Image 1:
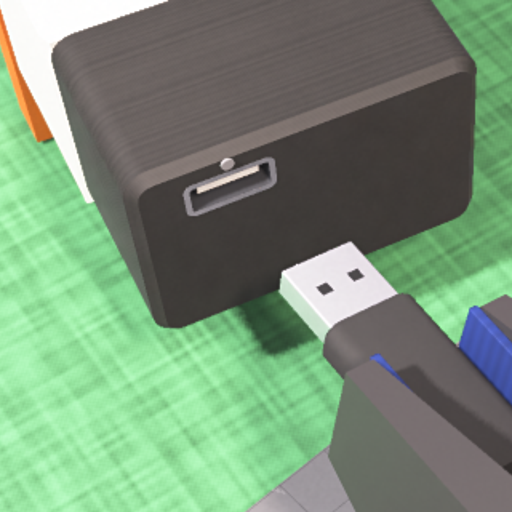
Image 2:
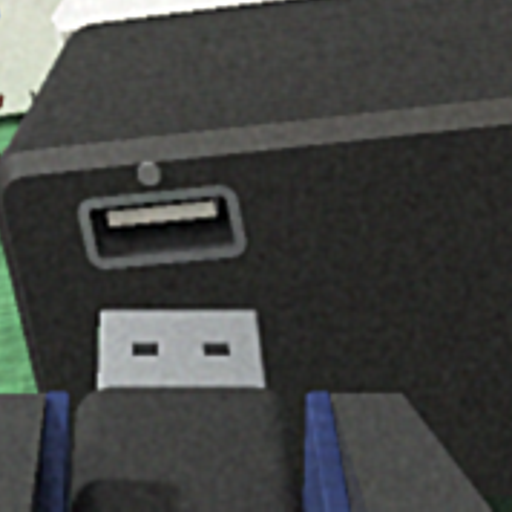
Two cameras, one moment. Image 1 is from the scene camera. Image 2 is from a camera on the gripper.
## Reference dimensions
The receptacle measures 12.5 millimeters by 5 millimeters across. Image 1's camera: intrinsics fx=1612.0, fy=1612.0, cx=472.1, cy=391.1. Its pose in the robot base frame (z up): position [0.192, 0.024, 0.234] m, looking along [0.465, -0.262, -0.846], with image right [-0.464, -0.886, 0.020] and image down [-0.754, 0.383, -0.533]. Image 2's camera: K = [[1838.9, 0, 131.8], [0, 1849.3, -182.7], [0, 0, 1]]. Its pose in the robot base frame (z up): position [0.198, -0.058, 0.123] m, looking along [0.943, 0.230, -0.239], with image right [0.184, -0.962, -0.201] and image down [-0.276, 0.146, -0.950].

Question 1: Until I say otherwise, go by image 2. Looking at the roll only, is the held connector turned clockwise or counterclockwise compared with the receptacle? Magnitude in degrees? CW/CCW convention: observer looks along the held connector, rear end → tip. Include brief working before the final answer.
Across its tip, its midline runs from [100, 335] to [256, 335]
Matched to the receptacle, that would run from [102, 349] to [255, 320]
So it's rolled about 12° clockwise
So: Clockwise, 12°
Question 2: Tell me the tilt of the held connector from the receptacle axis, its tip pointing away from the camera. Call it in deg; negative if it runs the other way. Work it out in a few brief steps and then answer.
Tip at [178, 335]
20 mm back along its center line: [185, 497]
If it were straight, that would be at [130, 497]
The difference has a component of 15.6 px towards the camera
At about 12.64 px/mm, that's 15.6 / 12.64 = 1.2 mm
Its rear end leans asin(1.2 / 20) = 3° that way, so its tip points away from the camera
So: 3
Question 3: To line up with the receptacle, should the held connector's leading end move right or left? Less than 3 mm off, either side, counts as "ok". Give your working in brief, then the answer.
Tip at [178, 335], receptacle at [161, 227]
Gap along the axis ≈ 18.9 mm
Pushed straight in, it lands at [213, 216]
Its miss has a component of 45.9 px right
Scale that way ≈ 11.55 px/mm
Offset = 45.9 / 11.55 = 4.0 mm
So: Left
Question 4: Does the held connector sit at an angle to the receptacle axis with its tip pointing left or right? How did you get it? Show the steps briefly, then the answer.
Tip at [178, 335]
20 mm back along its center line: [185, 497]
If it were straight, that would be at [130, 497]
The difference has a component of 52.6 px right
At about 15.14 px/mm, that's 52.6 / 15.14 = 3.5 mm
Its rear end leans asin(3.5 / 20) = 10° that way, so its tip points left
So: Left
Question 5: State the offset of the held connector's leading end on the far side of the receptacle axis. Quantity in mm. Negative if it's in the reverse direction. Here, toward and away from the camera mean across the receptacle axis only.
-2.7
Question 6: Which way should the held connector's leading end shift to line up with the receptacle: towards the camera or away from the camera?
Away
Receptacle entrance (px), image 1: [230, 186]
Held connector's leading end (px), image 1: [314, 265]
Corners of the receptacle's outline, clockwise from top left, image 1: [188, 190], [268, 160], [271, 182], [193, 212]
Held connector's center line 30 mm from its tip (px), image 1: [444, 412]
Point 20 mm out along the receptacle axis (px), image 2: [117, 354]
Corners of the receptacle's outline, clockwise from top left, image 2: [87, 208], [225, 194], [236, 246], [99, 259]
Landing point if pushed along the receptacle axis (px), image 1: [260, 172]
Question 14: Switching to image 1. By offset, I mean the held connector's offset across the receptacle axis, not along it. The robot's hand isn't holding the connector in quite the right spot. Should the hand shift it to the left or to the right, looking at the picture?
It should shift it to the left.
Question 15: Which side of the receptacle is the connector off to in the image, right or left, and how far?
Right, 4.8 mm
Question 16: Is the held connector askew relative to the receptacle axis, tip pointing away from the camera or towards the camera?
Towards
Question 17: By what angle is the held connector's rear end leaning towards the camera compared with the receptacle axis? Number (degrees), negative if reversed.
-4
